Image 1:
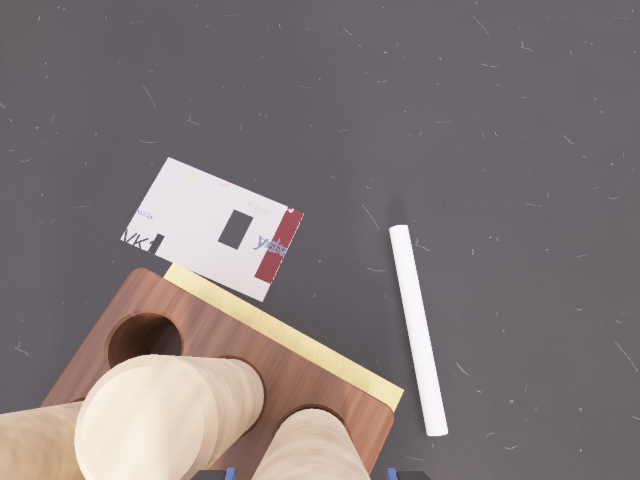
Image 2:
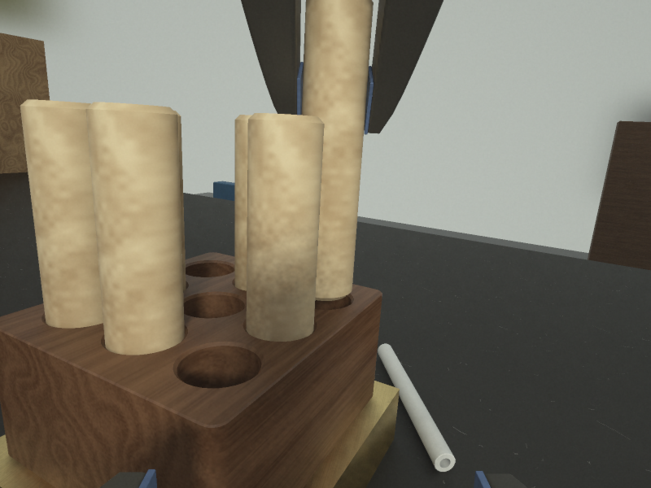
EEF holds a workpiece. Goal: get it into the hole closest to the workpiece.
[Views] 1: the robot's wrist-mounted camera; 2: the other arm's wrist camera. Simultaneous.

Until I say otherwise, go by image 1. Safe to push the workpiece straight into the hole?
Yes. It's lined up and straight, so push it straight in.
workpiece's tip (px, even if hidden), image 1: (311, 449)
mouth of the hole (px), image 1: (311, 448)
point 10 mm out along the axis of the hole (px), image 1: (311, 454)
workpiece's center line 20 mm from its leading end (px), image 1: (311, 463)
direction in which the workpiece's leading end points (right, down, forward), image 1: [-0.02, 0.28, 0.96]
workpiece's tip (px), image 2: (323, 291)
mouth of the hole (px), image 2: (322, 297)
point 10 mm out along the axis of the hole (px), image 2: (323, 275)
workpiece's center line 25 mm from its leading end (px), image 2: (326, 235)
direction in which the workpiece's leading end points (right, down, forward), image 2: [-0.06, 0.97, 0.25]
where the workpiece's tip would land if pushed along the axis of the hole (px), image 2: (322, 297)
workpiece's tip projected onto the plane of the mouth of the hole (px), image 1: (311, 448)
